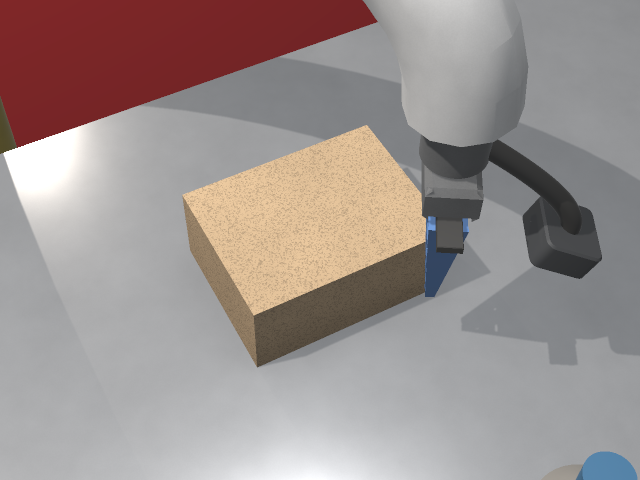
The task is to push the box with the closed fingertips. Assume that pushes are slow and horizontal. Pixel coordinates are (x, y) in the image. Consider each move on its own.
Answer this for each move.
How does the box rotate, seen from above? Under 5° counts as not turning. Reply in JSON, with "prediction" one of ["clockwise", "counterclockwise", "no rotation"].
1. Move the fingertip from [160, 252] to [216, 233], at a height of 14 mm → {"prediction": "clockwise"}
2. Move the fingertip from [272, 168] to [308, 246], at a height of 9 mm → {"prediction": "no rotation"}
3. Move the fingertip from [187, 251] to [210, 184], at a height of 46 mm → {"prediction": "clockwise"}
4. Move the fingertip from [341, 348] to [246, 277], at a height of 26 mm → {"prediction": "clockwise"}
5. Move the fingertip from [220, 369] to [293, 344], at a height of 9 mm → {"prediction": "counterclockwise"}
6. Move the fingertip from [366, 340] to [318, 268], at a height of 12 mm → {"prediction": "no rotation"}
